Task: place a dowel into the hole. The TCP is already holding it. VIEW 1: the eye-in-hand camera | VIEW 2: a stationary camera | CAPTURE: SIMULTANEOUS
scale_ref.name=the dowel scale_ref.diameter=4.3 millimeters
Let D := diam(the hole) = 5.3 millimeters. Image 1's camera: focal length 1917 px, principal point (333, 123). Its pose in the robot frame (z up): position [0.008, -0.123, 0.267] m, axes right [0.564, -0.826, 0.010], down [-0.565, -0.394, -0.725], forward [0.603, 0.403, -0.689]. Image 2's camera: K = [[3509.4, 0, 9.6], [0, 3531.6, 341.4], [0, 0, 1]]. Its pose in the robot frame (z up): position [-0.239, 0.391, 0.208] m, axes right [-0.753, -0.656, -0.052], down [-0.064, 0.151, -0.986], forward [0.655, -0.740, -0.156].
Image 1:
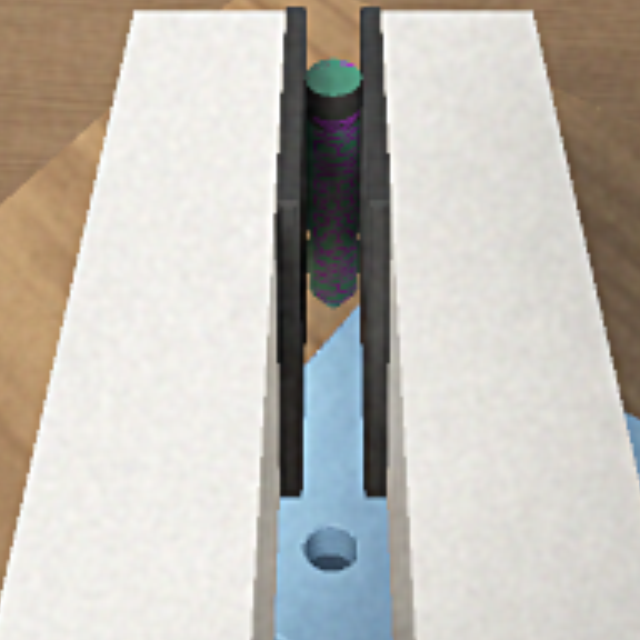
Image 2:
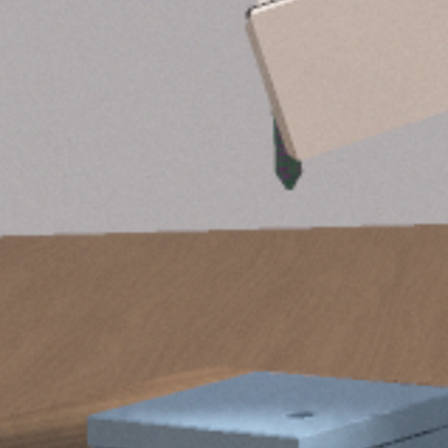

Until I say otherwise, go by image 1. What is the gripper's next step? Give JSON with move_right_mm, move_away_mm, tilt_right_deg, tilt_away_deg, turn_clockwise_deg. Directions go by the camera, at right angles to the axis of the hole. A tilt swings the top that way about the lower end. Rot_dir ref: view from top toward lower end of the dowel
{"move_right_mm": 0.1, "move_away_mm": -0.1, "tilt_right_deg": 1, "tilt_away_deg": 0, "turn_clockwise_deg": 0}
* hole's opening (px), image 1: (331, 547)
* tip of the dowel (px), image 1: (333, 303)
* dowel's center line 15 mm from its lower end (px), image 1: (333, 181)
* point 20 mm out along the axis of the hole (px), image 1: (333, 424)
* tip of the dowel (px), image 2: (289, 189)
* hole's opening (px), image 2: (299, 414)
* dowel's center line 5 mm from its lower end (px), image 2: (288, 158)
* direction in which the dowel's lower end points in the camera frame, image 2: [0.06, 0.98, 0.16]
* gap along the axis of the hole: 36.8 mm
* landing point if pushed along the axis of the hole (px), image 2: (298, 414)
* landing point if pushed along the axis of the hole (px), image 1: (329, 546)
